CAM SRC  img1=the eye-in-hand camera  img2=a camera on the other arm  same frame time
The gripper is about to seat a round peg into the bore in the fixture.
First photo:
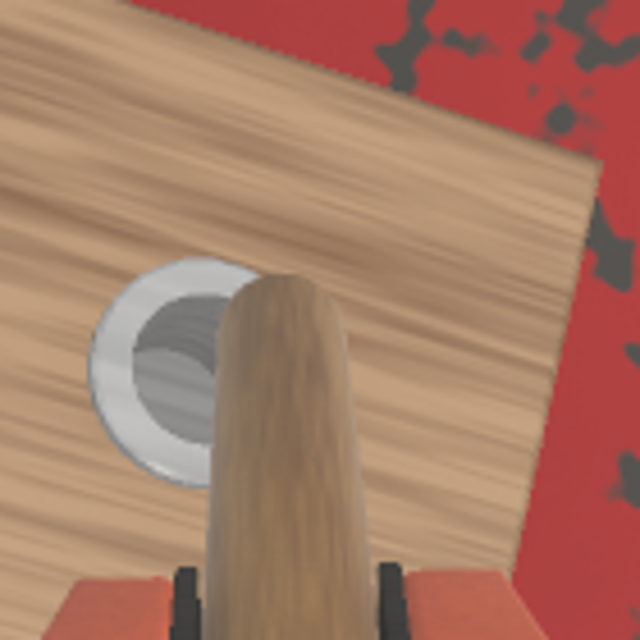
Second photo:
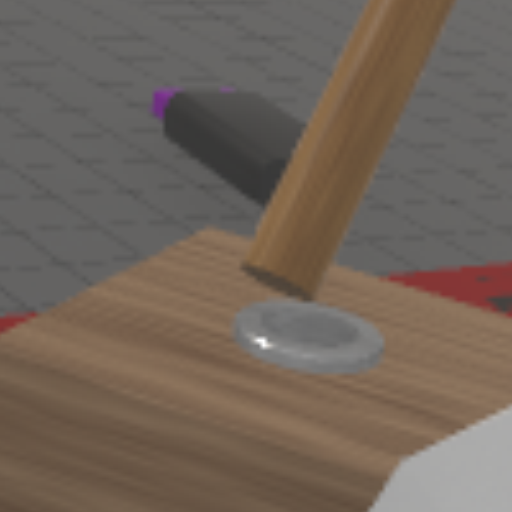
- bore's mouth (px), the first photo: [208, 369]
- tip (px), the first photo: [282, 335]
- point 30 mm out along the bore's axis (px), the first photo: [315, 254]
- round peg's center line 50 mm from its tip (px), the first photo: [288, 588]
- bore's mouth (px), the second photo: [310, 327]
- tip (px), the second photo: [276, 283]
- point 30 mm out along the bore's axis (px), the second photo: [353, 73]
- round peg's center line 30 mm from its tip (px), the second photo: [388, 51]
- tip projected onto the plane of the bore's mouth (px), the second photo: [270, 323]
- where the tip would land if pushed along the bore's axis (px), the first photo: [265, 351]
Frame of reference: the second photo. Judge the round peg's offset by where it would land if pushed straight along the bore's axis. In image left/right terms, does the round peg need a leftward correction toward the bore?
No
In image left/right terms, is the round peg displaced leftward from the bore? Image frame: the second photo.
Yes
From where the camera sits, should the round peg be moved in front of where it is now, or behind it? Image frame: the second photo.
behind
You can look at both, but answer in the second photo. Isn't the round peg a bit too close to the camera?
Yes
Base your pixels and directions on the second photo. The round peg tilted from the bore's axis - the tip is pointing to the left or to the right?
left
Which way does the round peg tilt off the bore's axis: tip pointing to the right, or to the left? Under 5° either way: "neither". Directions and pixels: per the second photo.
left
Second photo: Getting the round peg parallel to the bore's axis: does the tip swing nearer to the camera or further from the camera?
further
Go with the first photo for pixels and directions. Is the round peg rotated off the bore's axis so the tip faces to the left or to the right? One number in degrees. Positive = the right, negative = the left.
+12.0
